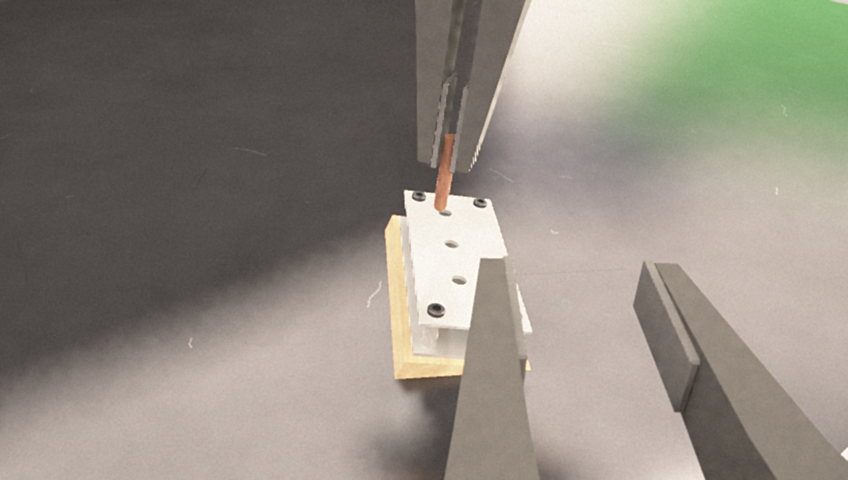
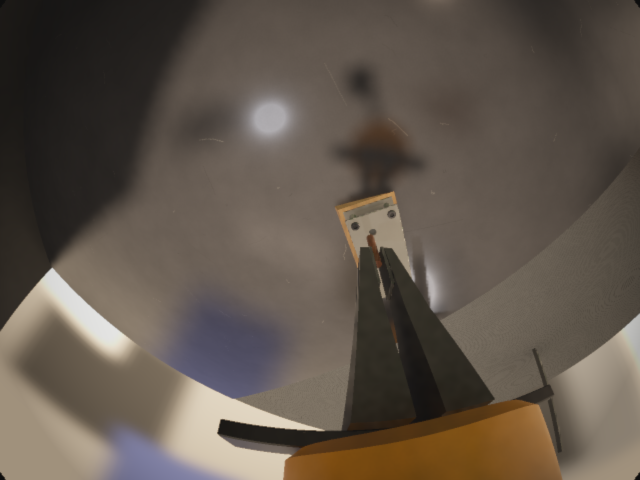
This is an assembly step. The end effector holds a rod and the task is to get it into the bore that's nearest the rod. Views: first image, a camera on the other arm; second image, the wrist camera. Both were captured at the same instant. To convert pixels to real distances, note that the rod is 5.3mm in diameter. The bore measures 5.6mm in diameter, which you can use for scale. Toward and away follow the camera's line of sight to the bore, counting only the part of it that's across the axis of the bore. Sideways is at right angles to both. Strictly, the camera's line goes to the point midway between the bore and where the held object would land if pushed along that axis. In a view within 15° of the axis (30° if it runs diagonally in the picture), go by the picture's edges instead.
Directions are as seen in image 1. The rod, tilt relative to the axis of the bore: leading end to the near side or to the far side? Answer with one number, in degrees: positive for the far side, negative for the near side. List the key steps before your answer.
Leading end at (439, 210)
30 mm back along its center line: (450, 141)
If it were straight, that would be at (454, 142)
The difference has a component of 0.3 px to the far side
At about 1.13 px/mm, that's 0.3 / 1.13 = 0.3 mm
Its tail end leans asin(0.3 / 30) = 1° that way, so its leading end points to the near side
Final answer: -1
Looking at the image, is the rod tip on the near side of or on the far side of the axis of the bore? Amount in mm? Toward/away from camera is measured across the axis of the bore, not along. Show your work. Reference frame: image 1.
Image 1: leading end at (439, 210), bore at (445, 212)
Image 2: leading end at (369, 236), bore at (372, 232)
Let g be the gap along the axis, d the offset away from image 1's camera, and s the offset to the right in image 1
s ≈ -2.5 mm
In image 1 it looks 0.4 mm out along the axis: 0.86 g + 0.51 d = 0.4
In image 2 it looks 1.6 mm out along the axis: 0.54 g - 0.8 d + 0.24 s = 1.6
Solving: g = 1.5 mm, d = -1.7 mm
Final answer: 1.7 mm to the near side
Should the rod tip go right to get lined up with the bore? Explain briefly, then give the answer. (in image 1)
Leading end at (439, 210), bore at (445, 212)
Gap along the axis ≈ 1.5 mm
Pushed straight in, it lands at (438, 213)
Its miss has a component of 6.2 px left
Scale that way ≈ 2.5 px/mm
Offset = 6.2 / 2.5 = 2.5 mm
Final answer: Yes
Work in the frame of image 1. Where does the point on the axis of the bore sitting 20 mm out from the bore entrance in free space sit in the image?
(455, 169)
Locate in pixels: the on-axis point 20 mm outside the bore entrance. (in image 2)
(379, 248)
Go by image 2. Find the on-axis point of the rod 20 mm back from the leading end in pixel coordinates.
(374, 252)
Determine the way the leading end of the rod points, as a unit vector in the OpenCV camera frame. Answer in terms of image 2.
[0.03, -0.53, 0.85]
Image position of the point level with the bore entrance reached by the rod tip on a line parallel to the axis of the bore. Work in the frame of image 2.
(369, 234)
